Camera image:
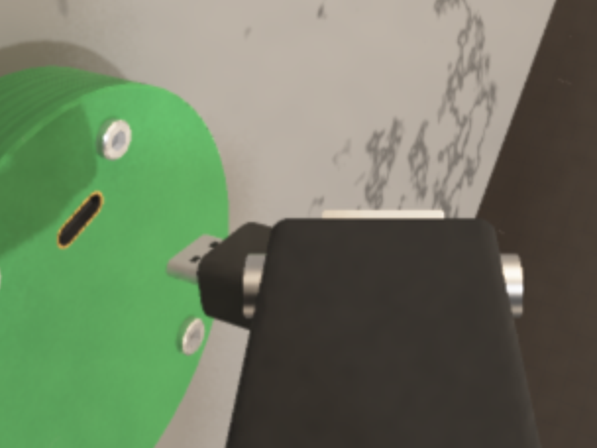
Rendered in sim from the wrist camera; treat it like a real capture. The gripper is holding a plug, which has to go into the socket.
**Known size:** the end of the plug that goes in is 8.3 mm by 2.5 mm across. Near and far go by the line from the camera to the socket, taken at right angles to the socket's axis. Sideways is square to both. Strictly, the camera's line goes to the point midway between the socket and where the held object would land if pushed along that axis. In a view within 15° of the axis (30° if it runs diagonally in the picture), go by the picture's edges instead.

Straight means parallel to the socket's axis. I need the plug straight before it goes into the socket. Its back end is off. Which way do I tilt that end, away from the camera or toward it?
Away from the camera.
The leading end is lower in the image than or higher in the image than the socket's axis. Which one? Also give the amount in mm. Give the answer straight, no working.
Lower, 0.2 mm
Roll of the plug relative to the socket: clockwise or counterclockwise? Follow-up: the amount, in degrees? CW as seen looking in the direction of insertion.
Clockwise, 17°
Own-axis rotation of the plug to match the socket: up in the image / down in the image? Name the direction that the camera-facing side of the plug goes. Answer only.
Down
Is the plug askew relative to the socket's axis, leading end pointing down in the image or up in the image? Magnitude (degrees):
Down, 1°
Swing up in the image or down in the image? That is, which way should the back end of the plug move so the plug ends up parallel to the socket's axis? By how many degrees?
Down, 1°
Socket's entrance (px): [80, 219]
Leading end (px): [186, 254]
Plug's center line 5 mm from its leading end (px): [215, 263]
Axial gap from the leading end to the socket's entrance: 19.5 mm
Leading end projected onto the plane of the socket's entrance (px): [75, 219]
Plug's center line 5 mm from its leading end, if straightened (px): [217, 264]
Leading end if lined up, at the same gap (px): [190, 254]
